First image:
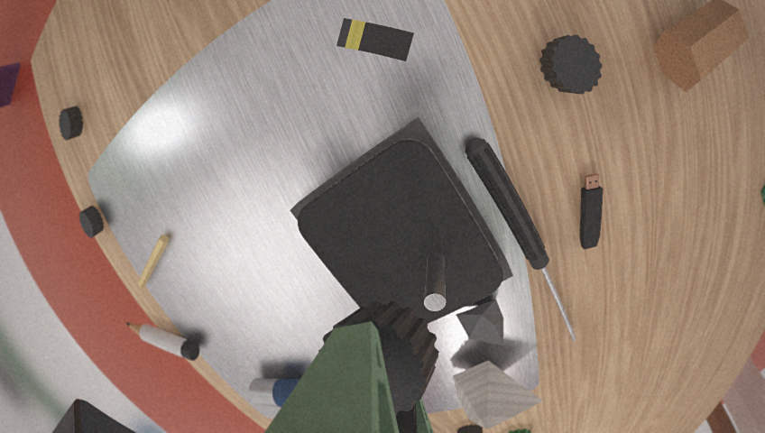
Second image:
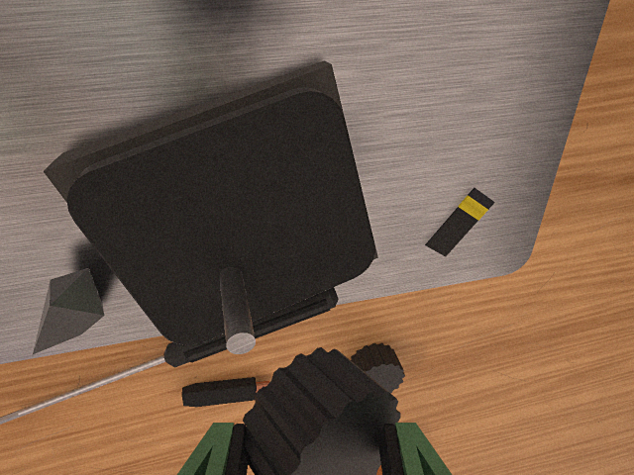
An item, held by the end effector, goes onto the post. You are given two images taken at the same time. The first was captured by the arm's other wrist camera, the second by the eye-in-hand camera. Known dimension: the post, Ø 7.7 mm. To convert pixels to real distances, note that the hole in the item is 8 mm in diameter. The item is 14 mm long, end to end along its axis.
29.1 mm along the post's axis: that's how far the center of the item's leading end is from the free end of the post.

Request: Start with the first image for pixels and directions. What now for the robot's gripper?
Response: Tilt the item's back end 12.7° to the right and 18.5° further from the camera, pivoting on its leading end. Shift the item 12 mm to the right and 6 mm further from the camera. Then push it straight on.
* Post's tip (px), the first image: (434, 302)
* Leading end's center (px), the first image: (389, 347)
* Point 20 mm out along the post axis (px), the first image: (433, 342)
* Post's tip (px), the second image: (241, 343)
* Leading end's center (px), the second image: (300, 407)
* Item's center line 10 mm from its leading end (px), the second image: (334, 445)
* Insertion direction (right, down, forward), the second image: [-0.27, -0.48, 0.83]
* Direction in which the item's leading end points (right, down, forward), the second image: [-0.60, -0.31, 0.74]
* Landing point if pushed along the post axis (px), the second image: (273, 310)
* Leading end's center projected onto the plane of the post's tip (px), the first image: (401, 286)

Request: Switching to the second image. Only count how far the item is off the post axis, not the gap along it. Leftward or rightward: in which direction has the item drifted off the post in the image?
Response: Rightward

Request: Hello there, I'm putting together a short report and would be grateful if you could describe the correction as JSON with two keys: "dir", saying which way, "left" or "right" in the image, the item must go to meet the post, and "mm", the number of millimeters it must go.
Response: {"dir": "left", "mm": 10}
